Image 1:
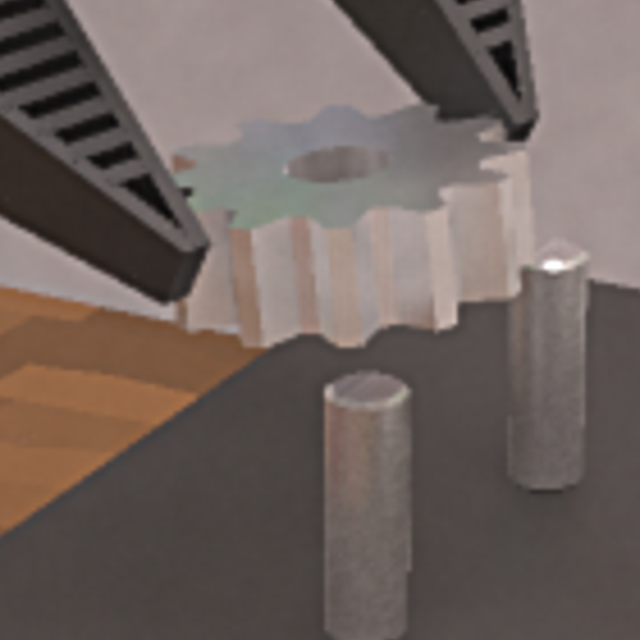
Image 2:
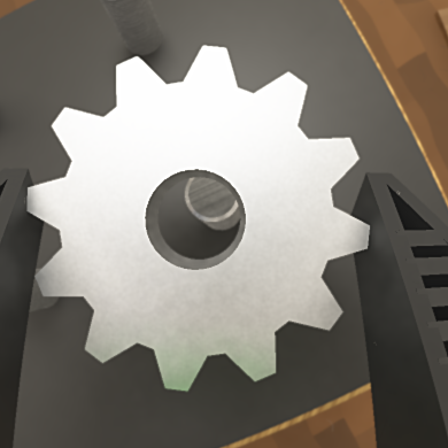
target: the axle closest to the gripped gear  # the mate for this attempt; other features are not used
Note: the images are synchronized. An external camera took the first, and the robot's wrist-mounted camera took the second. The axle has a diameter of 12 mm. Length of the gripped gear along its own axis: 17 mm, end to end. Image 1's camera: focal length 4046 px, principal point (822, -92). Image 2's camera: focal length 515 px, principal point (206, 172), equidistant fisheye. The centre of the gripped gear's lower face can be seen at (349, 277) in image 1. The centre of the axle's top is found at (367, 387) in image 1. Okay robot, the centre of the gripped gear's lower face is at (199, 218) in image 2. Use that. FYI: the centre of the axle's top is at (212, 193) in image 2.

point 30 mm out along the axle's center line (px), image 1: (367, 191)
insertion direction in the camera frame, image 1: [-0.03, 0.96, 0.29]
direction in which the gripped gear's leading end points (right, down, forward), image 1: [0.06, 0.96, 0.27]
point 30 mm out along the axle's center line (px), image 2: (199, 170)
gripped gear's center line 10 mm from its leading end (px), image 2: (197, 219)
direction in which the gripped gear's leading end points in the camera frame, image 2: [0.02, 0.08, 1.00]
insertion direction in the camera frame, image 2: [0.08, 0.16, 0.98]
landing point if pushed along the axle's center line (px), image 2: (205, 223)
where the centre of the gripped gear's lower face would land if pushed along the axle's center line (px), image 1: (349, 370)
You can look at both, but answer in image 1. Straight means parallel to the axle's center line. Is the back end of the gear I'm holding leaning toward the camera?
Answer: No.
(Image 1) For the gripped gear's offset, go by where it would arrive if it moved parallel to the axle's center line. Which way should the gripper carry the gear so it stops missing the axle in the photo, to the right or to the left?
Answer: It should carry it to the right.
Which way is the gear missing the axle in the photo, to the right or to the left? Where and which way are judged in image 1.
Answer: It's missing it to the left.
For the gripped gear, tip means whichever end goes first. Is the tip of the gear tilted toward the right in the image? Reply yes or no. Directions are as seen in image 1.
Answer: yes
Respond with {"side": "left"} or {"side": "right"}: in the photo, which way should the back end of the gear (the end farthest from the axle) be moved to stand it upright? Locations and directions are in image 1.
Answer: {"side": "right"}
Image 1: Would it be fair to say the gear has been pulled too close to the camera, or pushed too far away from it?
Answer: pushed
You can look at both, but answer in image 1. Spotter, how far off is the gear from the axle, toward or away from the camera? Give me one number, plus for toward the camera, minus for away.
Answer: -6 mm
